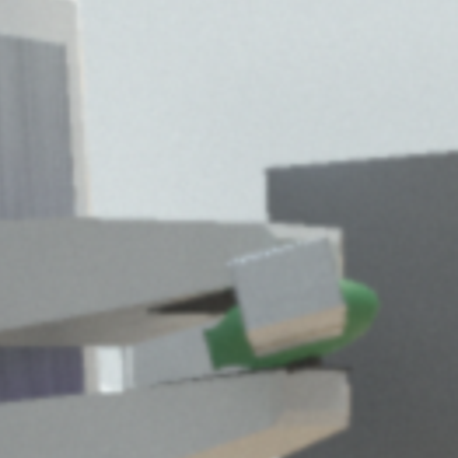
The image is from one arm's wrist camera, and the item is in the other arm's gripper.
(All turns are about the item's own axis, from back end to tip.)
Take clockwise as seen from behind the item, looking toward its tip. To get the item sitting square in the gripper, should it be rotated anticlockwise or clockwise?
Anticlockwise

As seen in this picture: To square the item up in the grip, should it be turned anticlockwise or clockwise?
Clockwise

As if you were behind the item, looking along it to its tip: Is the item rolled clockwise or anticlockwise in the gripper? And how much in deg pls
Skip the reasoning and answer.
12 degrees clockwise

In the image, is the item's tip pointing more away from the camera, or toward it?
Toward

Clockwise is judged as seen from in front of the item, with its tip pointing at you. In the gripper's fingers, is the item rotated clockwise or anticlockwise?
Anticlockwise
